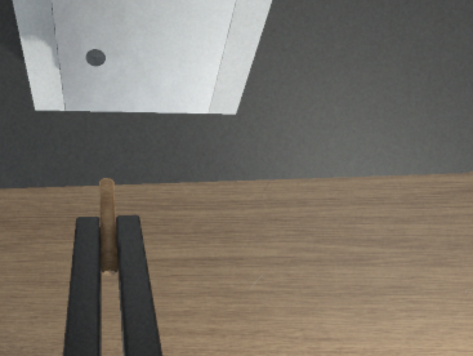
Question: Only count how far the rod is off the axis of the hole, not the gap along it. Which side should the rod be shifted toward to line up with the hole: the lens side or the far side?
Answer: the lens side
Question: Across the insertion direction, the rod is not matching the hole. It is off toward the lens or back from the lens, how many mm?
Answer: Back from the lens, 43.4 mm.
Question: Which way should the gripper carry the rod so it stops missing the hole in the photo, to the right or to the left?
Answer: It should carry it to the left.
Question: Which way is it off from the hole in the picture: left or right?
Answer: Right
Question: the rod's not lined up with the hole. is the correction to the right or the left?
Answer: to the left
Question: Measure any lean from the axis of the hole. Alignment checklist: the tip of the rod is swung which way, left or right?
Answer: left
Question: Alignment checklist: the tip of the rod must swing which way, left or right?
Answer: right
